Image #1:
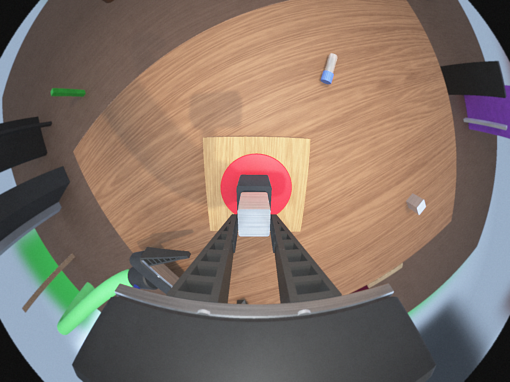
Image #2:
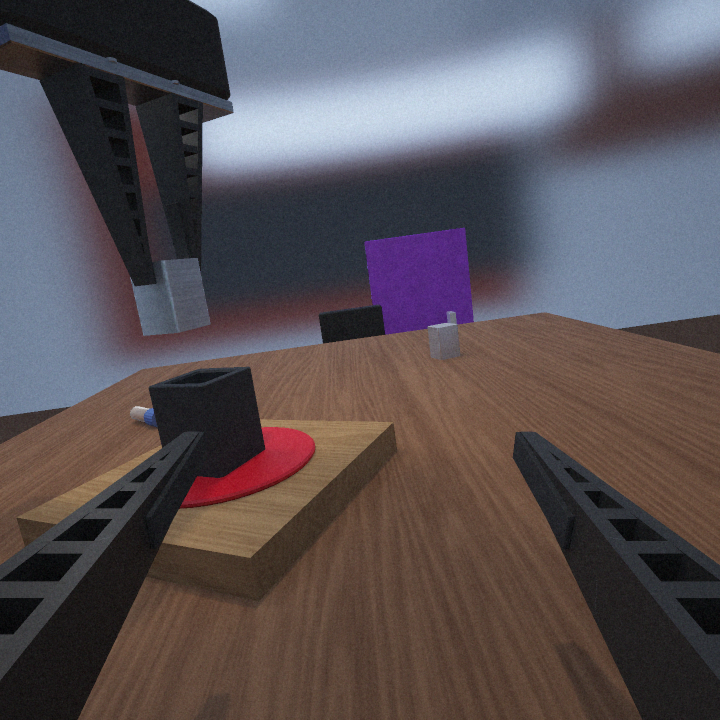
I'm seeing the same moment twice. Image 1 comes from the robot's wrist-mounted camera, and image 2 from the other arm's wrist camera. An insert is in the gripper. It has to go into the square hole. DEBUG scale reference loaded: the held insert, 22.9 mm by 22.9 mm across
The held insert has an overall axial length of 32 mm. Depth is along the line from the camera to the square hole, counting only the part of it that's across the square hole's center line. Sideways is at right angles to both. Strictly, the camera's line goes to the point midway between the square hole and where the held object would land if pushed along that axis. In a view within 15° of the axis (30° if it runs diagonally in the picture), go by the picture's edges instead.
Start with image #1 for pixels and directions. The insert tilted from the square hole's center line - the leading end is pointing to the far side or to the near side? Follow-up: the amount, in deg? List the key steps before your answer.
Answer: Leading end at (254,204)
30 mm back along its center line: (254,221)
If it were straight, that would be at (254,221)
The difference has a component of 0.0 px to the far side
At about 1.18 px/mm, that's 0.0 / 1.18 = 0.0 mm
Its back end leans asin(0.0 / 30) = 0° that way
Answer: 0°
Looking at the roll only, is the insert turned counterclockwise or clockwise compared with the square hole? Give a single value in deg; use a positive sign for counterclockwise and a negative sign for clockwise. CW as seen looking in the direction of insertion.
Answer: 1
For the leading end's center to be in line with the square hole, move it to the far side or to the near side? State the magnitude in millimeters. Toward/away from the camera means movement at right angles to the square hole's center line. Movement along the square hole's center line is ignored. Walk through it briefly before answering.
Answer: Image #1: leading end at (254,204), square hole at (254,202)
Image #2: leading end at (177,329), square hole at (200,376)
Let g be the gap along the axis, d the offset away from image #1's camera, and s the offset to the right in image #1
s ≈ 0.1 mm
In image #1 it looks 1.9 mm out along the axis: 0.41 g + 0.91 d = 1.9
In image #2 it looks 24.1 mm out along the axis: 0.98 g - 0.12 d + 0.12 s = 24.1
Solving: g = 23.5 mm, d = -8.5 mm
Answer: 8.5 mm to the far side
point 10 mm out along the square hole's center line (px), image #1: (254,206)
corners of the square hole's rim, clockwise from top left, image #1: (242,191), (266,191), (265,212), (242,212)
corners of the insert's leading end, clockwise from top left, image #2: (141,335), (177,327), (212,324), (177,332)
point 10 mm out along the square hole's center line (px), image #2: (196,356)
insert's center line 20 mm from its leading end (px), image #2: (169,288)
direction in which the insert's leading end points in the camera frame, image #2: [0.14, 0.97, 0.19]
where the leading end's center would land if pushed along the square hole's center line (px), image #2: (187,376)
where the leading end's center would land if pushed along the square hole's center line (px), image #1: (254,194)
